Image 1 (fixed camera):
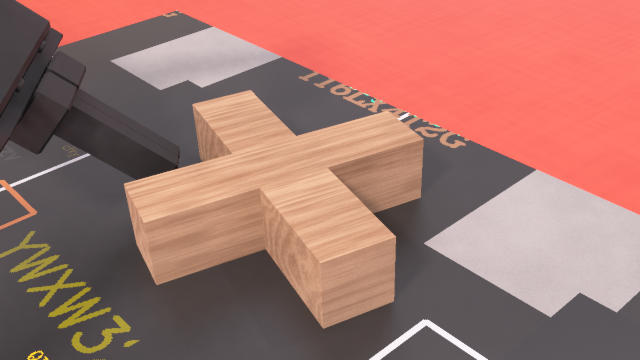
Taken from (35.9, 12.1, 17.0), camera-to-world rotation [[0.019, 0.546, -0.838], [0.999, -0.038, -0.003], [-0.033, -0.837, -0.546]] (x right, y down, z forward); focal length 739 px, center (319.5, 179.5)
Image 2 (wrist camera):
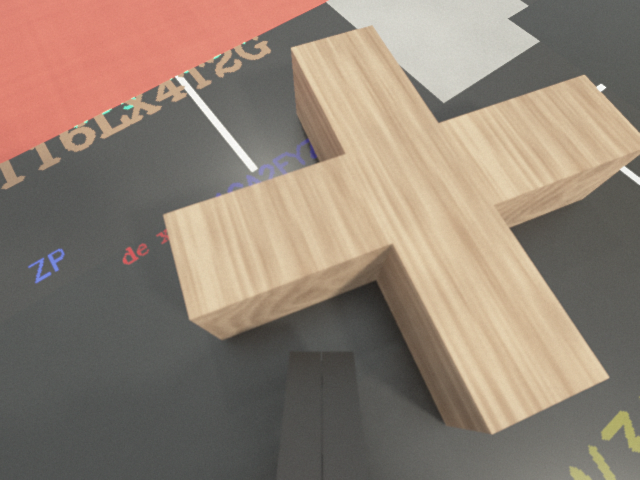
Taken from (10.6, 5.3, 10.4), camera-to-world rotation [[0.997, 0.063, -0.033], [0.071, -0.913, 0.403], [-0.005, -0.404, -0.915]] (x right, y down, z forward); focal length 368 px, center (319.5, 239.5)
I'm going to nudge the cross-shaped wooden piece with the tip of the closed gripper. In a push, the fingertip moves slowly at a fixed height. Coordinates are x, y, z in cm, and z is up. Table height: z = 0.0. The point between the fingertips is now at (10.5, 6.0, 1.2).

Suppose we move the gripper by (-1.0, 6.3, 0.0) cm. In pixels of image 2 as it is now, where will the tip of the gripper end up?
(303, 150)

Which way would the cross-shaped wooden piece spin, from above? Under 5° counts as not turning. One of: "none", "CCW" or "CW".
CW
